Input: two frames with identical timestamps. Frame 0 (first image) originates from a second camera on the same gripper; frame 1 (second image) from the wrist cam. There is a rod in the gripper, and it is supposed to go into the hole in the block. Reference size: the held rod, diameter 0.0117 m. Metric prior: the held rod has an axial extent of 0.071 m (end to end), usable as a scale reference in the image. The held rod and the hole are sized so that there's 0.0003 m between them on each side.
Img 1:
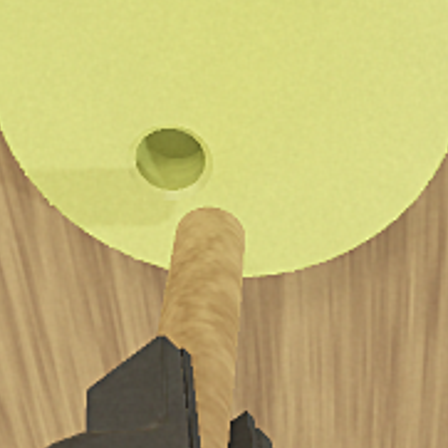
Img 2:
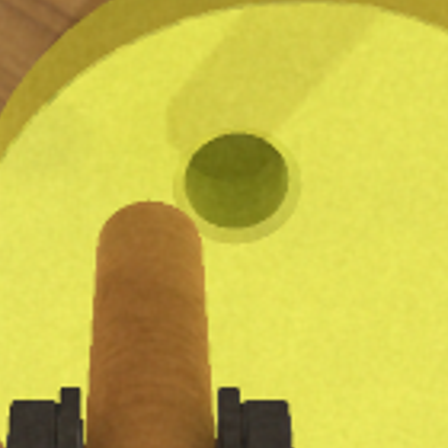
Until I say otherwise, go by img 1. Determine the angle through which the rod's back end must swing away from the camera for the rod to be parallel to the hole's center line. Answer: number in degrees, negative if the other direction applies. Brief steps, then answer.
If it were straight, the rod would be seen about 30° from end-on
It's seen about 33° from end-on
Its back end leans 33 - 30 = 3° further from the camera, so its tip points nearer to the camera
Answer: -3
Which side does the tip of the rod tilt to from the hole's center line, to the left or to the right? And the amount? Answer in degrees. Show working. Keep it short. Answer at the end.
Tip at (210, 233)
30 mm back along its center line: (196, 343)
If it were straight, that would be at (201, 337)
The difference has a component of 3.5 px to the left
At about 6.93 px/mm, that's 3.5 / 6.93 = 0.5 mm
Its back end leans asin(0.5 / 30) = 1° that way, so its tip points to the right
Answer: Right, 1 degree
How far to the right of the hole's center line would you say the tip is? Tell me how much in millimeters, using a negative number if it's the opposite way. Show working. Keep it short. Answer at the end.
Tip at (210, 233), hole at (169, 163)
Gap along the axis ≈ 12.2 mm
Pushed straight in, it lands at (213, 199)
Its miss has a component of 48.5 px to the right
Scale that way ≈ 5.69 px/mm
Offset = 48.5 / 5.69 = 8.5 mm
Answer: 8.5
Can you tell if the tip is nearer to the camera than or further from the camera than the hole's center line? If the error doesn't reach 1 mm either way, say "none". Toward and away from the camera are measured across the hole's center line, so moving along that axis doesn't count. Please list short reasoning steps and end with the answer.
Img 1: tip at (210, 233), hole at (169, 163)
Img 2: tip at (149, 245), hole at (237, 186)
Let g be the gap along the axis, d the offset away from img 1's camera, and s the offset to the right in img 1
s ≈ 8.5 mm
In img 1 it looks 10.5 mm out along the axis: 0.45 g + 0.89 d - 0.05 s = 10.5
In img 2 it looks 5.1 mm out along the axis: 0.43 g - 0.74 d + 0.51 s = 5.1
Solving: g = 12.2 mm, d = 6.1 mm
Answer: Further
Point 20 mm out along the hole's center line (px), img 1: (160, 218)
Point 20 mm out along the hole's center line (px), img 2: (248, 267)
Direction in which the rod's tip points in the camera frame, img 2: [0.00, -0.50, 0.87]
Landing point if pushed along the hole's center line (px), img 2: (148, 197)
